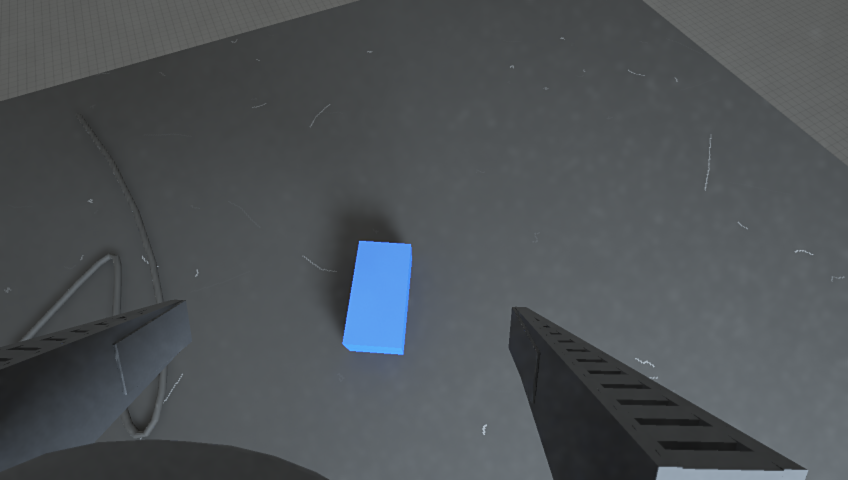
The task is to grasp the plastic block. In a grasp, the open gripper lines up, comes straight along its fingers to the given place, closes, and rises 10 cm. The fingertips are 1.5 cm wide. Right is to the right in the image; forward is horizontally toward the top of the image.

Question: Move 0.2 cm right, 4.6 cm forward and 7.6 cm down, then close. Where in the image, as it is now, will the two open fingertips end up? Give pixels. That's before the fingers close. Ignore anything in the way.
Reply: [291, 273] and [476, 276]

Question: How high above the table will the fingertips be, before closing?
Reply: 1.1 cm

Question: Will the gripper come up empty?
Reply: No.
